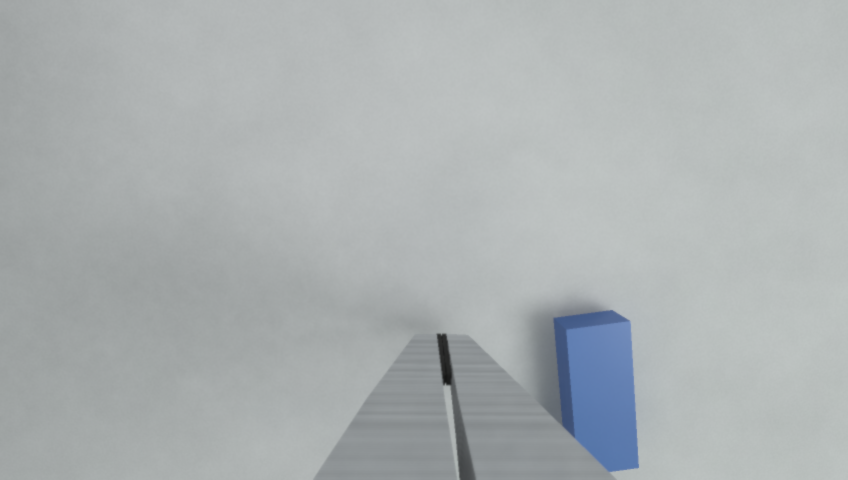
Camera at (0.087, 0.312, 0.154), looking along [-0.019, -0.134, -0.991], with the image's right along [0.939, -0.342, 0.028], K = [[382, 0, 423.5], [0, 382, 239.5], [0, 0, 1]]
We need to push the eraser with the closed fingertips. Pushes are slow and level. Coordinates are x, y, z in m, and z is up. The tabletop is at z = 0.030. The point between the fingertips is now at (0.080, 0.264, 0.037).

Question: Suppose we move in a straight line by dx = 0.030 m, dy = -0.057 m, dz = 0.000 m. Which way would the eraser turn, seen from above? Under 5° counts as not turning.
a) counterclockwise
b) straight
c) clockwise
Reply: a
